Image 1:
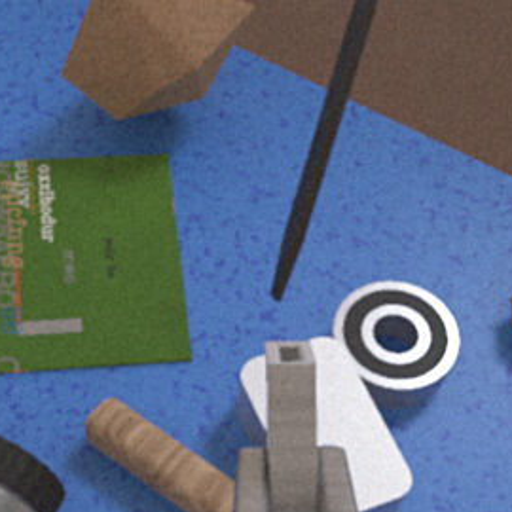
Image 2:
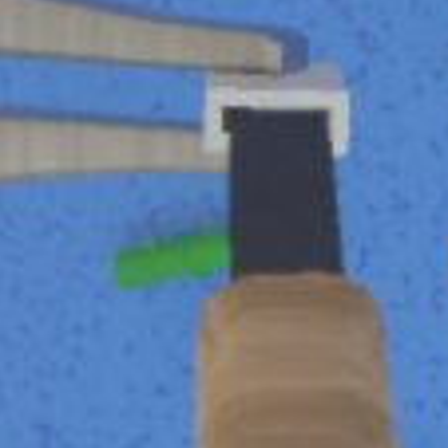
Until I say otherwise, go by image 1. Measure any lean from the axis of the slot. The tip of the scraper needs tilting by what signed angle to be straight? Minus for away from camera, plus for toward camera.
-2°

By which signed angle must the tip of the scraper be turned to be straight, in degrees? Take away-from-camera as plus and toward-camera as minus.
+2°

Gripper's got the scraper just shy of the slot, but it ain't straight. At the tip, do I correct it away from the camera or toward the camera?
Away

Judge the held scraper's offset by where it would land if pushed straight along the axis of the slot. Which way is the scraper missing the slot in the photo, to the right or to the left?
It's missing it to the left.

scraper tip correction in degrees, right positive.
18
